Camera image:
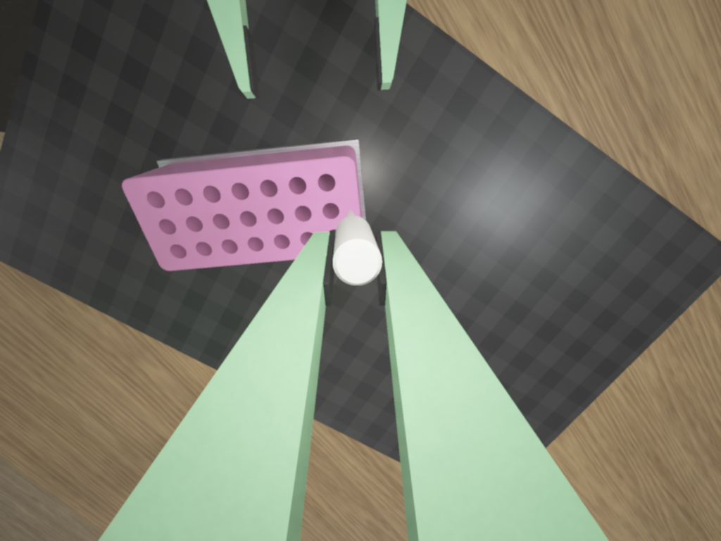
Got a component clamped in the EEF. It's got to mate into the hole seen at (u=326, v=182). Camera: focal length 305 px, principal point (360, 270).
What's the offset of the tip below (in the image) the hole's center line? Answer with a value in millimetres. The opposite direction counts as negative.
5.3
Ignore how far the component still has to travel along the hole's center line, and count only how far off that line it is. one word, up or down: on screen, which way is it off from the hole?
down
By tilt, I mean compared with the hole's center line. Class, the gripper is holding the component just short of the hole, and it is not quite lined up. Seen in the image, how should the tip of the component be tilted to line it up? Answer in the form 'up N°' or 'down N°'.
up 9°
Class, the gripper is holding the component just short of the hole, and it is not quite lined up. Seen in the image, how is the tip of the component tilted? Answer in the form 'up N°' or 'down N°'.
down 9°
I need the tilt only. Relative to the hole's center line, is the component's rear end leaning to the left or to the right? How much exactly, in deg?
right, 3 degrees
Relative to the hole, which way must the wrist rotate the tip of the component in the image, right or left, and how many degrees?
Right, 3 degrees
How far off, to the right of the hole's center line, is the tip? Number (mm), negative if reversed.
15.4
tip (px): (350, 211)
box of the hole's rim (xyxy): [317, 173, 335, 191]
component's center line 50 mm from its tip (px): (353, 234)
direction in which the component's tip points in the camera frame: [-0.05, -0.35, 0.94]
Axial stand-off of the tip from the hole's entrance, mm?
Hard to tell from nearly end-on: probably 21 to 42 mm. A look from the side would settle it.
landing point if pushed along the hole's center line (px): (351, 191)
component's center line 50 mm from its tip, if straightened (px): (347, 255)
